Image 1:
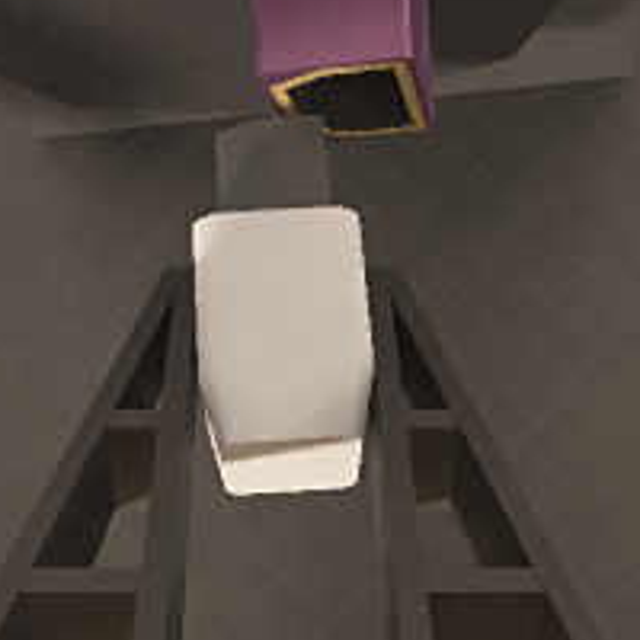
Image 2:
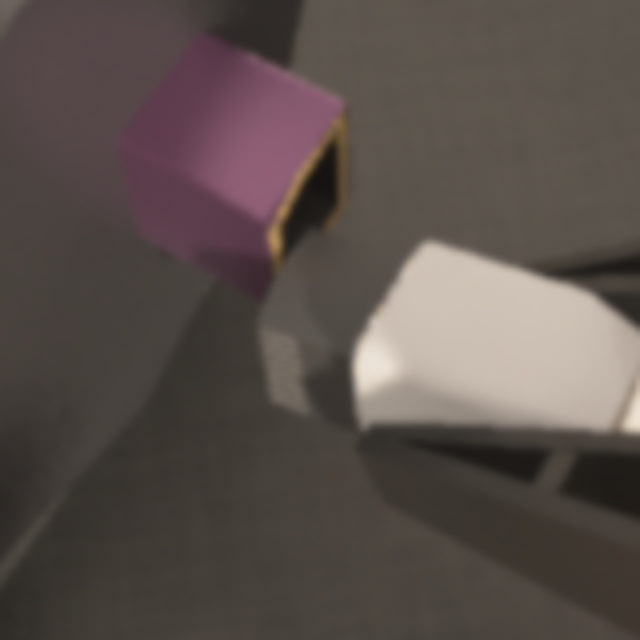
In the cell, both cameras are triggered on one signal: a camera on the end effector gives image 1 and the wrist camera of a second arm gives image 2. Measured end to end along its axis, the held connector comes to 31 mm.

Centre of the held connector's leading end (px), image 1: (270, 157)
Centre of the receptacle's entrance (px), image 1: (350, 104)
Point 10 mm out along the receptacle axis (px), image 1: (354, 208)
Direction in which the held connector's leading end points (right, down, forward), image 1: [-0.06, -0.89, 0.45]
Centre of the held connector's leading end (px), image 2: (289, 321)
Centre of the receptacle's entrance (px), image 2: (310, 210)
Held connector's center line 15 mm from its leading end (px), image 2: (445, 378)
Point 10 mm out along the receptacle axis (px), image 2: (408, 262)
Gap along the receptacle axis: 3 mm
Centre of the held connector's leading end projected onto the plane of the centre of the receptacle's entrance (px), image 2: (260, 305)
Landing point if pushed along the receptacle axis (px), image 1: (269, 128)

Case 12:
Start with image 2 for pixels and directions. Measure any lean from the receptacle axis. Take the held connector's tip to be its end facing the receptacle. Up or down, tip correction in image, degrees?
Up 9°

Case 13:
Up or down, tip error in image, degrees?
Down 9°

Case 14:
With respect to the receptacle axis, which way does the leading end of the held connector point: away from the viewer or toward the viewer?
Away

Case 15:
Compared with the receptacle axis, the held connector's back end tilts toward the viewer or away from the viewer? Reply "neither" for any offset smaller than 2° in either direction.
Toward

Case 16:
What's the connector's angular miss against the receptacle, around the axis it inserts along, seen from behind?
13 degrees clockwise

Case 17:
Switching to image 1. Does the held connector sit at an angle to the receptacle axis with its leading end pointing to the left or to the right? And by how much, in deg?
Left, 3°

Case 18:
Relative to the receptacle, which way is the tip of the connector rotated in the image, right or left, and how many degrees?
Left, 3 degrees
